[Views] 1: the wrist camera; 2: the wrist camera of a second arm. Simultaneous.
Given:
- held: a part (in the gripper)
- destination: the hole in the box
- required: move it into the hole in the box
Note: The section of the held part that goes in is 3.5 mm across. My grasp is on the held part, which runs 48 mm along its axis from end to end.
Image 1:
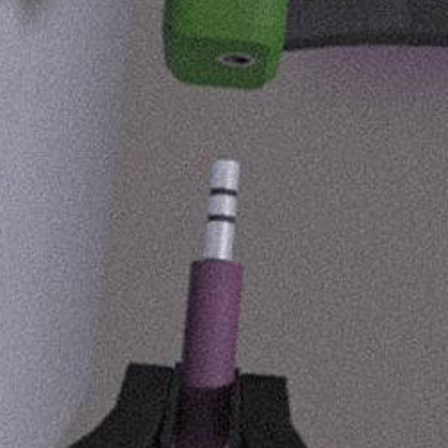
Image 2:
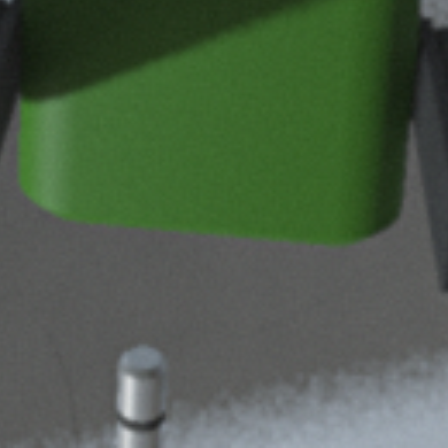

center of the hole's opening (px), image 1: [236, 59]
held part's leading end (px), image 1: [226, 159]
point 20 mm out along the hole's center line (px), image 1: [223, 203]
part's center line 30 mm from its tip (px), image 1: [205, 389]
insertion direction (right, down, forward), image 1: [0.09, -0.97, 0.23]
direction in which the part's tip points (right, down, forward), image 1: [0.09, -0.97, 0.23]
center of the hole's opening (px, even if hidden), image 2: [169, 192]
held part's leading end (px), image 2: [143, 357]
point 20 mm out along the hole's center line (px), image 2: [158, 423]
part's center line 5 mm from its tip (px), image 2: [141, 413]
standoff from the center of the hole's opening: 14 mm
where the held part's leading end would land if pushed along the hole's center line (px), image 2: [150, 190]
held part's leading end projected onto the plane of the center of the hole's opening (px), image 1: [236, 56]

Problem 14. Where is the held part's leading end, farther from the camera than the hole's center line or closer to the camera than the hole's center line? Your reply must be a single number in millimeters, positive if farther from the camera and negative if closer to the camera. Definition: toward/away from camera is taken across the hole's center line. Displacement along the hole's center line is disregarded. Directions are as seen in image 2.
0
